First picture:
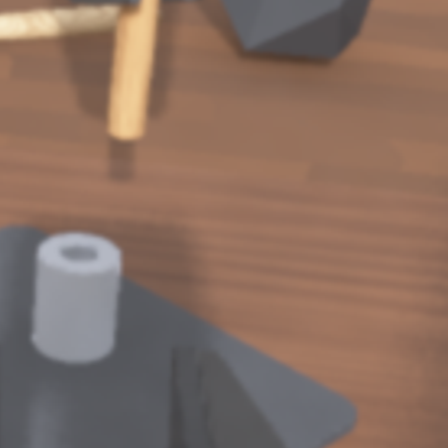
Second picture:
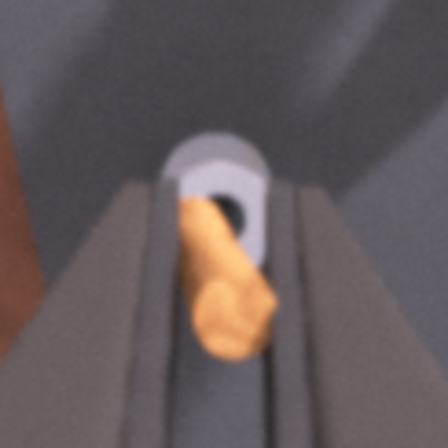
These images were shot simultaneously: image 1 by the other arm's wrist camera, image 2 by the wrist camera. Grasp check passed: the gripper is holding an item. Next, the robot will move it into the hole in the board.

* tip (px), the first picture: x=125, y=129
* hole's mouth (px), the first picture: x=79, y=251
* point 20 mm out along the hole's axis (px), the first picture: x=87, y=136
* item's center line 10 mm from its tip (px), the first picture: x=131, y=69
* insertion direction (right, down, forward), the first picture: [-0.06, 0.92, 0.39]
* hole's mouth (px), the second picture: x=219, y=222
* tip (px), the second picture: x=192, y=226
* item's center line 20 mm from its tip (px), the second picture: x=209, y=261
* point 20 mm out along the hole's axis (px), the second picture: x=224, y=275
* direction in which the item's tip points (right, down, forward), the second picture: [-0.08, 0.04, 1.00]
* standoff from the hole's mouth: 23 mm
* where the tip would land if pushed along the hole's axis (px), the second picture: x=190, y=172
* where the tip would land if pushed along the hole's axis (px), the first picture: x=114, y=262
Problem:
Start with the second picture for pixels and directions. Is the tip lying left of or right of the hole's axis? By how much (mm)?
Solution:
3 mm left
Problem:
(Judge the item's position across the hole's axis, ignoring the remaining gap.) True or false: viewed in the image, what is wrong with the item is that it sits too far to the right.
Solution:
False
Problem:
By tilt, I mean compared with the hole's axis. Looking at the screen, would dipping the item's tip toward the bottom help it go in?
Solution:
No
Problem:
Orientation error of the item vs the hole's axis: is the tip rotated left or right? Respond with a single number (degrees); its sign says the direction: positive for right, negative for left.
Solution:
-4
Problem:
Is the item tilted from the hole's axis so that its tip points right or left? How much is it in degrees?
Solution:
4° left
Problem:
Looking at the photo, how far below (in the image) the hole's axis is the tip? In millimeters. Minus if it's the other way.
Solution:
-6
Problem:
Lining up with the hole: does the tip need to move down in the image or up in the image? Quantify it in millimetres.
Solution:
6 mm down
